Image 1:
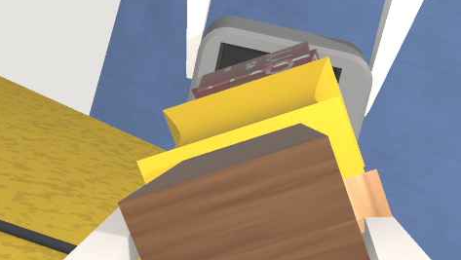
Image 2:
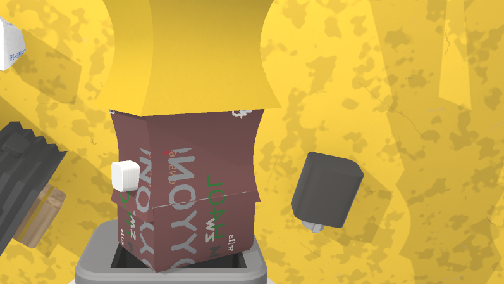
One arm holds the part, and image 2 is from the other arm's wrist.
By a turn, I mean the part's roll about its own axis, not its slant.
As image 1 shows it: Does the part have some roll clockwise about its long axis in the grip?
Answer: No

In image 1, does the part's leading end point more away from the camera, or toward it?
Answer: Away

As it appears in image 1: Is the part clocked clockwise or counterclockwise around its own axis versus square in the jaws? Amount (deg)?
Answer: 19° counterclockwise

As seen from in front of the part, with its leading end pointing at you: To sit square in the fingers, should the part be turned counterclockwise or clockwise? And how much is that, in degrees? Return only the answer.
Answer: 19° counterclockwise

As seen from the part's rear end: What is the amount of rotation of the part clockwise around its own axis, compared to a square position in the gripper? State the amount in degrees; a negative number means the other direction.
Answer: -19
